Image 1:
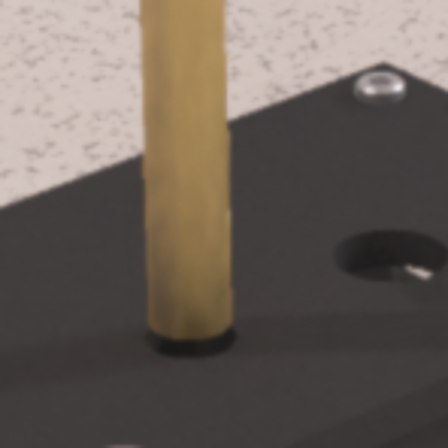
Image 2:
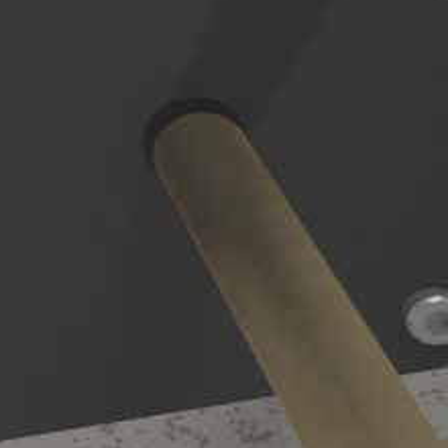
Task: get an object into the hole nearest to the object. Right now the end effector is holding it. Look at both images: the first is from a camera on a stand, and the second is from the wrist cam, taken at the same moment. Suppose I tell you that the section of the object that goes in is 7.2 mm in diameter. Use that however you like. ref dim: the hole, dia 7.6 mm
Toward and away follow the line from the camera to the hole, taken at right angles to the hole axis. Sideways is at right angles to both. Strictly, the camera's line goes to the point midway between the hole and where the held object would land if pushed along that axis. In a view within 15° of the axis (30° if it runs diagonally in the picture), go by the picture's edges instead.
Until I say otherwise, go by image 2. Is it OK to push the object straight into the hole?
Yes. It's lined up and straight, so push it straight in.
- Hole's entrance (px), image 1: x=190, y=337
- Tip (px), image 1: x=190, y=320
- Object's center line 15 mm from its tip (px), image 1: x=186, y=164
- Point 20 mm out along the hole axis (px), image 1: x=185, y=128
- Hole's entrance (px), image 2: x=193, y=141
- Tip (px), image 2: x=200, y=152
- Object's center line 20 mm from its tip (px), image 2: x=290, y=307
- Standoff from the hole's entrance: 1.7 mm
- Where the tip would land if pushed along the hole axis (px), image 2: x=193, y=141
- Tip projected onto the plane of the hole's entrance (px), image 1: x=190, y=337
